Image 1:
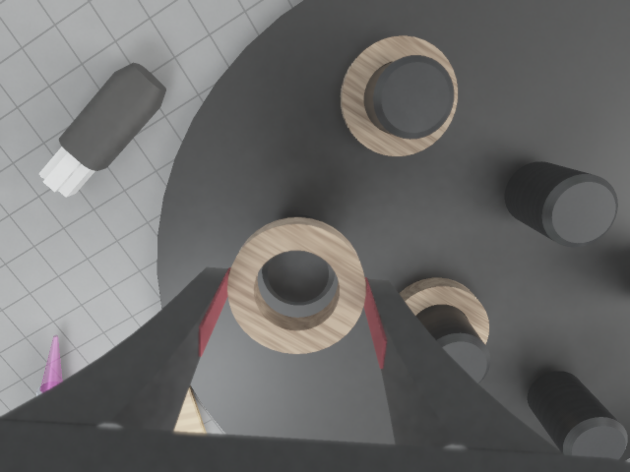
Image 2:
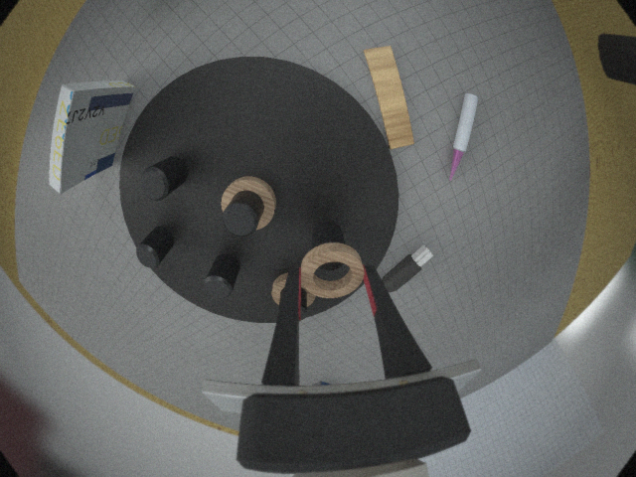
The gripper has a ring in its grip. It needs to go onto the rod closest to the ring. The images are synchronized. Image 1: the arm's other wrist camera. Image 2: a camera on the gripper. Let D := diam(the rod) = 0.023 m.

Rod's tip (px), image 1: (298, 274)
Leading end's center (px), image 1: (297, 280)
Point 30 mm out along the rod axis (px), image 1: (294, 320)
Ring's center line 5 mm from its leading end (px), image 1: (297, 286)
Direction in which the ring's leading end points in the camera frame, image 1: [-0.01, -0.24, 0.97]
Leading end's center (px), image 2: (331, 267)
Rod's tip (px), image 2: (330, 258)
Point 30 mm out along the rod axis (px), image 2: (335, 291)
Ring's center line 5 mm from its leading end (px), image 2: (332, 272)
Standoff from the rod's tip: 0.0074 m
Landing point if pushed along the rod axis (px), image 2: (330, 260)
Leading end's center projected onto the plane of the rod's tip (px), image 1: (298, 270)
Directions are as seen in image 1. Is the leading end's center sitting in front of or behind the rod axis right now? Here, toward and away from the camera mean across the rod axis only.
In front
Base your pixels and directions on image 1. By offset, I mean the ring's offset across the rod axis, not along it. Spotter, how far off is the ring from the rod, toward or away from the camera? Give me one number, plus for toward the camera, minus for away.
+1.2 mm
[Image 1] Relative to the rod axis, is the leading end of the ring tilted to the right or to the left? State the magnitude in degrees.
0 degrees
